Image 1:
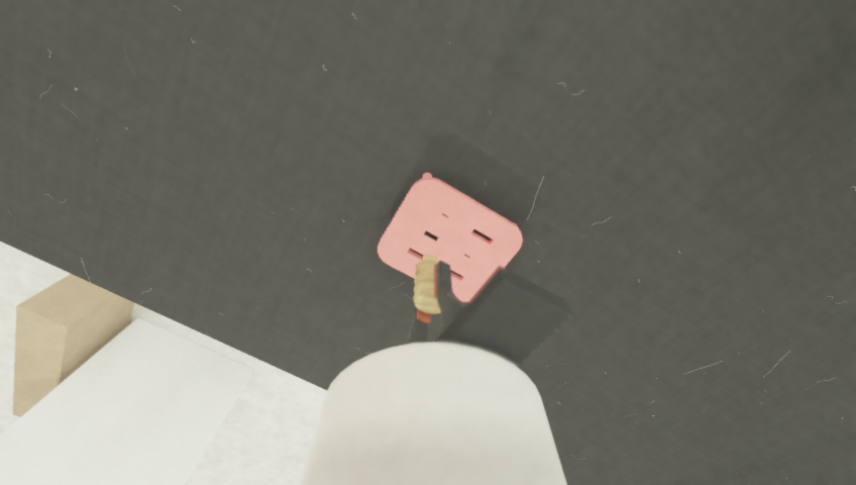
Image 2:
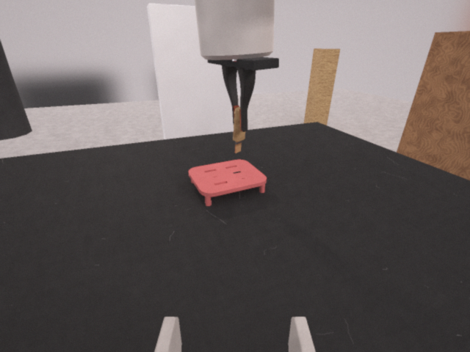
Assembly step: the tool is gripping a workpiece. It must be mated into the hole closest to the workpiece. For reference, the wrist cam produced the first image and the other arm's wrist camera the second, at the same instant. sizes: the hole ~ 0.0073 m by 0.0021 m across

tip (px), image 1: (430,256)
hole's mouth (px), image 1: (431,236)
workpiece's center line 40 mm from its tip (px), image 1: (431,300)
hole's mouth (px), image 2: (236,172)
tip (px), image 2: (237,151)
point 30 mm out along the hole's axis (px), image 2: (237,144)
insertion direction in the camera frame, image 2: [-0.01, 0.89, 0.46]
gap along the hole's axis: 23 mm
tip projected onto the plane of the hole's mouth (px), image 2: (237,173)
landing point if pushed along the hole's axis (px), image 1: (432,234)

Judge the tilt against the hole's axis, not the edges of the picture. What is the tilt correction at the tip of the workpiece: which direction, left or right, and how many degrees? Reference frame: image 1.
Right, 3°

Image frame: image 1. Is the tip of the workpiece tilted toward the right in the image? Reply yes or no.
no

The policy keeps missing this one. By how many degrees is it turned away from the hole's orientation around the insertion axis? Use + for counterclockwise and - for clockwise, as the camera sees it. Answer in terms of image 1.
20°

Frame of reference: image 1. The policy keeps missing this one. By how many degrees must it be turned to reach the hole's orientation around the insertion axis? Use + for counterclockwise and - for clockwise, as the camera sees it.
-20°

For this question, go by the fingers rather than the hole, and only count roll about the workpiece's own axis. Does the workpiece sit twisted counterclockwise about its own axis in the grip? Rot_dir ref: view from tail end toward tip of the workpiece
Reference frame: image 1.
yes

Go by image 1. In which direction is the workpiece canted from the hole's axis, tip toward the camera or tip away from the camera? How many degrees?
away, 7°

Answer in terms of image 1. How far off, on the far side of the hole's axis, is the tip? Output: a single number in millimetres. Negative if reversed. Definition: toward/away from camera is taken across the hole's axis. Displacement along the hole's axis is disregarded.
-1

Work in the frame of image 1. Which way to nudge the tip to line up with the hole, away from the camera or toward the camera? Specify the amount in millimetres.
away, 1 mm

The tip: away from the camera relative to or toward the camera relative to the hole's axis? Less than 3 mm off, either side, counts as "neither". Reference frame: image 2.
neither
